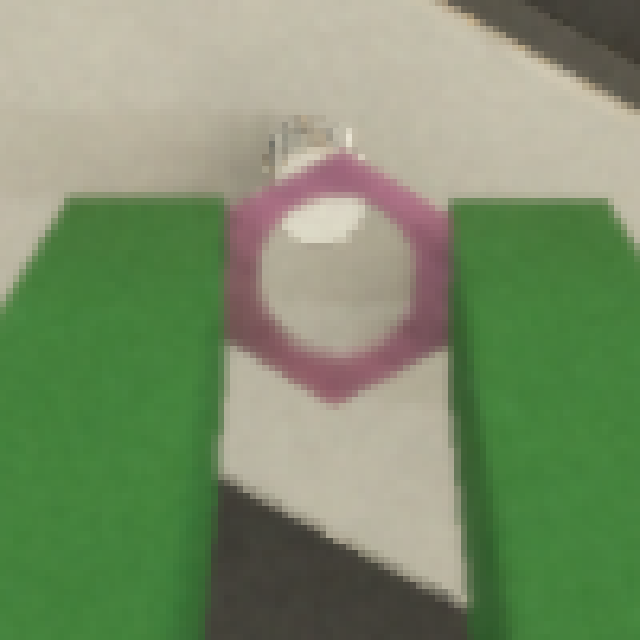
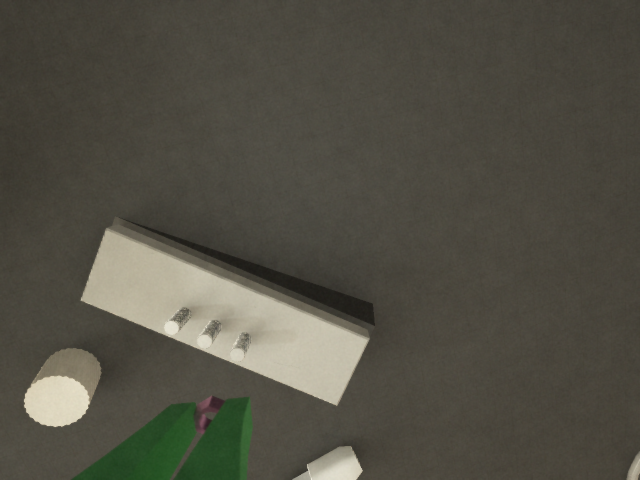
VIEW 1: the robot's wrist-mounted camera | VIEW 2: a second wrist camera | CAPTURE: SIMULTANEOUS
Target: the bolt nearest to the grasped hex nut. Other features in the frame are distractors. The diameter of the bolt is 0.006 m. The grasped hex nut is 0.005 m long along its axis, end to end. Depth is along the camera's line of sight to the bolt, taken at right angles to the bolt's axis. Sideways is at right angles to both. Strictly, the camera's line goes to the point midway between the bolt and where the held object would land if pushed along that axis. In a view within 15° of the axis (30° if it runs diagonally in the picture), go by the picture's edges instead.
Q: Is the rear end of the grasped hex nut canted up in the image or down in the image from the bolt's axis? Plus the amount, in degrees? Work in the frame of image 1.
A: Up, 7 deg

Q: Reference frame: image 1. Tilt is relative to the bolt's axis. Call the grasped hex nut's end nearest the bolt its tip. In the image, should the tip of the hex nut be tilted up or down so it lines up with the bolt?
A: up

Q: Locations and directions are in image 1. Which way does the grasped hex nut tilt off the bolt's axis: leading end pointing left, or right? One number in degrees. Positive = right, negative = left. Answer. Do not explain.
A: 2

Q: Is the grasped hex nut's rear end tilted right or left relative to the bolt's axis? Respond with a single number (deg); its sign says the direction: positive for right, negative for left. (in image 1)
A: -2

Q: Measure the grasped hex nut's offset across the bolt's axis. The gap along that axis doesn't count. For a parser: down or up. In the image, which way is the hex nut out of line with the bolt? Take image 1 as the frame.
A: up

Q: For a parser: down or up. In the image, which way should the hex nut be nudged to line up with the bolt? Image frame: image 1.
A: down
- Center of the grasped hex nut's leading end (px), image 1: (337, 271)
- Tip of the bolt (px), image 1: (318, 197)
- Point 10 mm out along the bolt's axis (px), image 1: (322, 225)
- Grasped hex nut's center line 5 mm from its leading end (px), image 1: (337, 278)
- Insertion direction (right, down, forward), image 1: [-0.02, -0.10, 0.99]
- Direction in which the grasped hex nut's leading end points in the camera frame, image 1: [0.01, 0.02, 1.00]
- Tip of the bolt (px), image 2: (237, 355)
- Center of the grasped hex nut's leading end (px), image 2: (214, 410)
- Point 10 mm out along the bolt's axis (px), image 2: (231, 367)
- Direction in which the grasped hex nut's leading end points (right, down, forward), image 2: [-0.03, -0.28, 0.96]
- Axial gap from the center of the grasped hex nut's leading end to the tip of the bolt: 35.0 mm
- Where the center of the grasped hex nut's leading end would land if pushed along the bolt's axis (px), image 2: (237, 359)
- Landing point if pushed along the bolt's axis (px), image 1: (319, 164)

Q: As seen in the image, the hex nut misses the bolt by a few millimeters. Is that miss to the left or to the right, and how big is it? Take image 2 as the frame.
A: To the right, 0.9 mm

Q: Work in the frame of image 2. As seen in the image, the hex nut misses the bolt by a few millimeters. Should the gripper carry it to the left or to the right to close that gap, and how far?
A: To the left, 0.9 mm
